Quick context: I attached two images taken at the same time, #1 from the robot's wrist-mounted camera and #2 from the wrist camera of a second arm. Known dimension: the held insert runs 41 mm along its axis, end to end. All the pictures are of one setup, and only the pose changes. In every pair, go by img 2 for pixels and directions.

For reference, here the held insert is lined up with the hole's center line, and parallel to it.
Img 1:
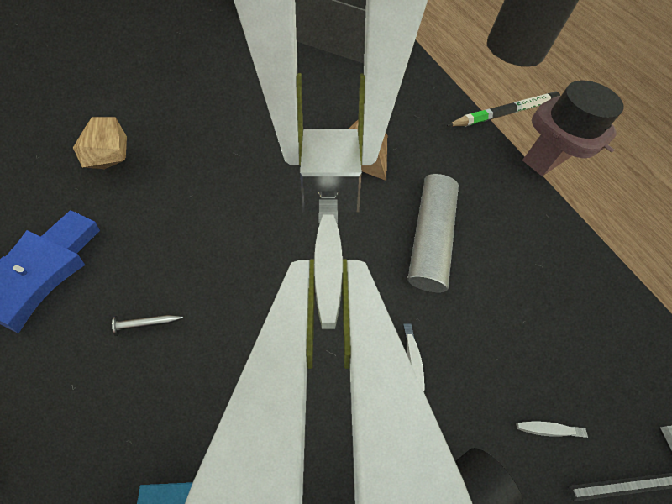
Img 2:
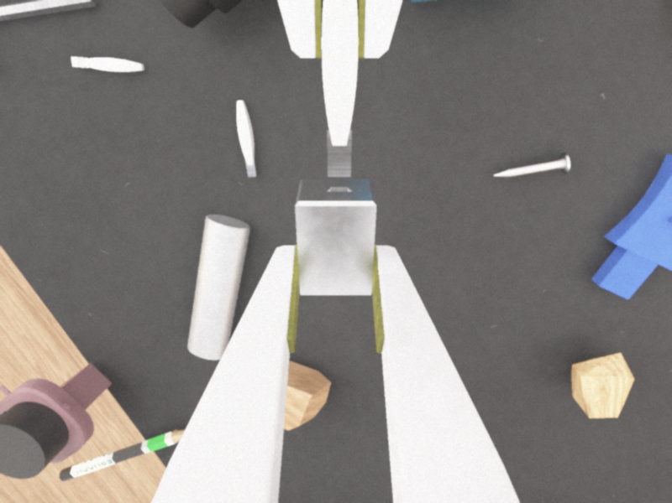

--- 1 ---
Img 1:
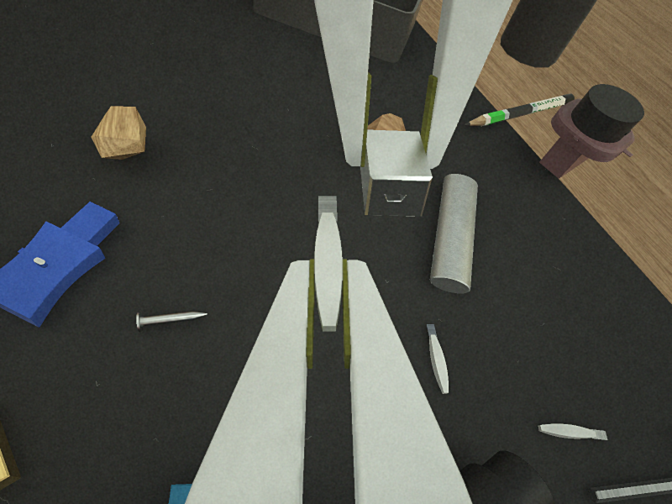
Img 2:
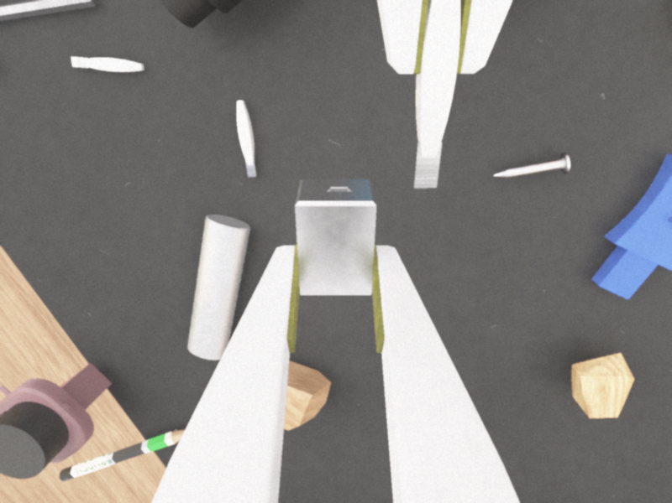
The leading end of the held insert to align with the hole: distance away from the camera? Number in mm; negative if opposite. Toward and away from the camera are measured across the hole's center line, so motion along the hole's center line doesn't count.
-3

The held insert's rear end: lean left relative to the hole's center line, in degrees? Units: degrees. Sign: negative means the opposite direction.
0.9

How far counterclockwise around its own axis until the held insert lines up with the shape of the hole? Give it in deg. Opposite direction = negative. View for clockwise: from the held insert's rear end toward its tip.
-1.9

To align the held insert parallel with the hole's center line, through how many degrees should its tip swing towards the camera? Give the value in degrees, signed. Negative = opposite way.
-2.3

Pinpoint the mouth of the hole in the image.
(339, 189)

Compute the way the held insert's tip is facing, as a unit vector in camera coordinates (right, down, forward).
[0.01, 0.87, 0.49]

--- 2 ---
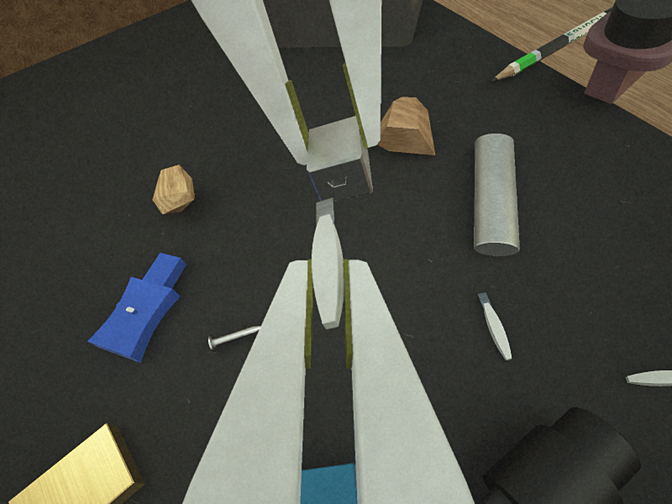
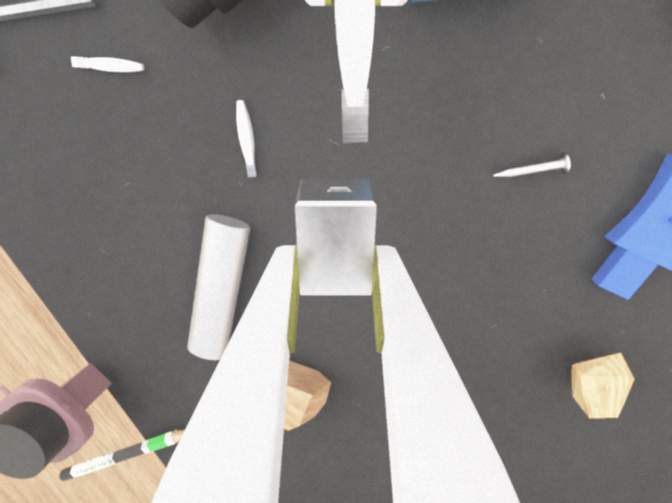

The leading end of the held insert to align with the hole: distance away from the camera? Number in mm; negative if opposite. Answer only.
3

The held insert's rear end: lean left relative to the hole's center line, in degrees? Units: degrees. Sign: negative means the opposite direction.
1.8

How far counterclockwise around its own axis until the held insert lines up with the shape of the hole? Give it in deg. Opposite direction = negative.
-1.8

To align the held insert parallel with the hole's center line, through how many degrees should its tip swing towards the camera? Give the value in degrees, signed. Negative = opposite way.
0.1

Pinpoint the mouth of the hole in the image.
(339, 189)

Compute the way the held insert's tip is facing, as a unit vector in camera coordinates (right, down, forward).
[0.03, 0.85, 0.52]

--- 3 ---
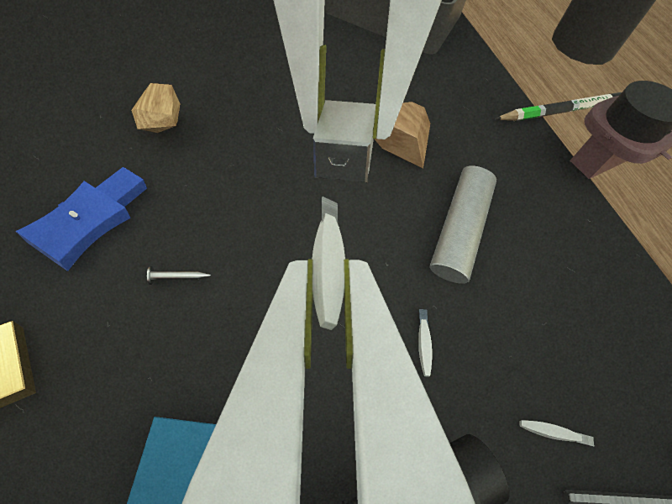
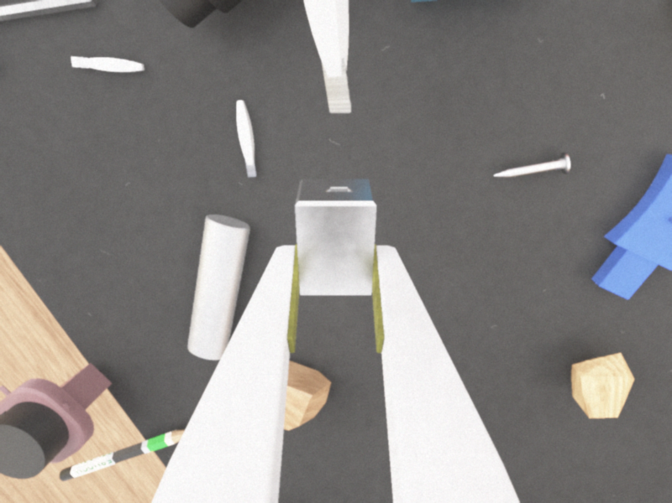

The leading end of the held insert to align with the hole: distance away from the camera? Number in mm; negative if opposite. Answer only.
-2

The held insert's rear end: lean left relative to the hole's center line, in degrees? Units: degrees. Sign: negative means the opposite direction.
8.9

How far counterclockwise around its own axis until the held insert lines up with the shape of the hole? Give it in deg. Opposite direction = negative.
29.9

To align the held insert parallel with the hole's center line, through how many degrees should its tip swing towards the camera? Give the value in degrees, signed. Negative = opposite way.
1.6

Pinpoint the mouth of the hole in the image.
(339, 189)

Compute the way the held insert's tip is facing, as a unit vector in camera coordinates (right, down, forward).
[0.15, 0.83, 0.54]

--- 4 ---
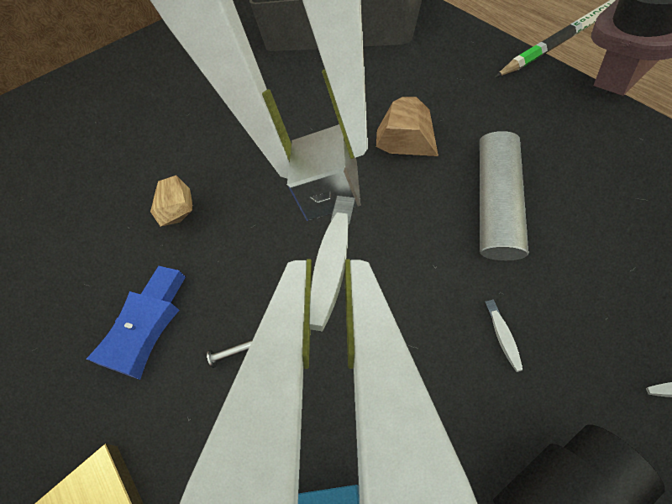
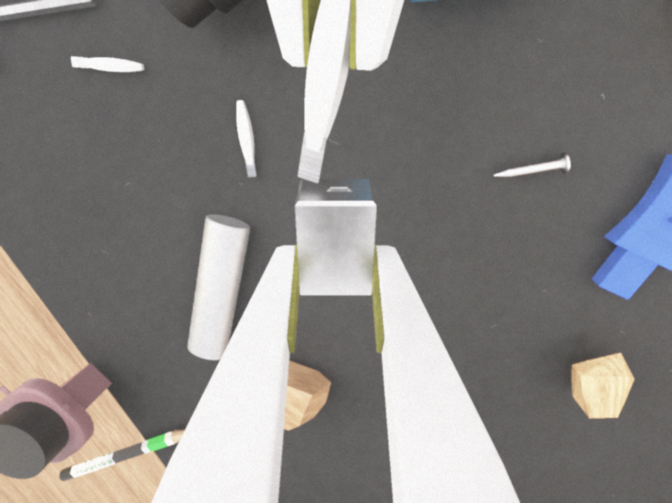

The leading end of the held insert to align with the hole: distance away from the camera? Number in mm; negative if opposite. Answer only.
-2

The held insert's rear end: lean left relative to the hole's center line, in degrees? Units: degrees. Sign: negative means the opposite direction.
-11.0

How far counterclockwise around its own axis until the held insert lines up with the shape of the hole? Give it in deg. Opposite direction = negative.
20.3

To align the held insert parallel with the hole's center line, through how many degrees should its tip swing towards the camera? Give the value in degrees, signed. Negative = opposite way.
0.8

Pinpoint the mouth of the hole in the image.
(339, 189)

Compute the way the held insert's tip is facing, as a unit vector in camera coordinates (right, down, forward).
[-0.19, 0.83, 0.52]
